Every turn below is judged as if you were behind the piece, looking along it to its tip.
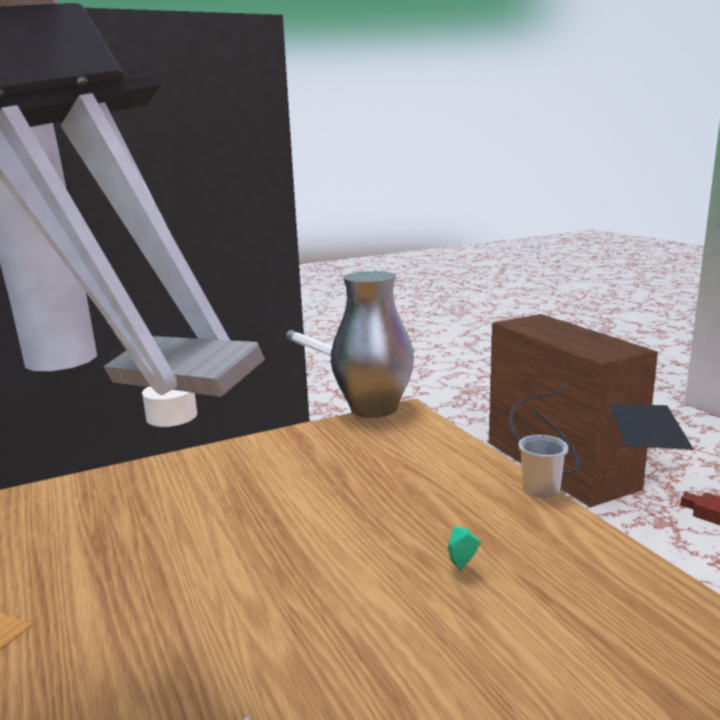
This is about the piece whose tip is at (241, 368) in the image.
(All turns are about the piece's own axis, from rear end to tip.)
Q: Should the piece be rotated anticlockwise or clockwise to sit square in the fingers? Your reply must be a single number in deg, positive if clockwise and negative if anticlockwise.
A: -8
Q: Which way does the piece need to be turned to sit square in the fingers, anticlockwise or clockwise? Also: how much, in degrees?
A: anticlockwise, 8°
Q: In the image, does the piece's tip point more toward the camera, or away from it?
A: toward
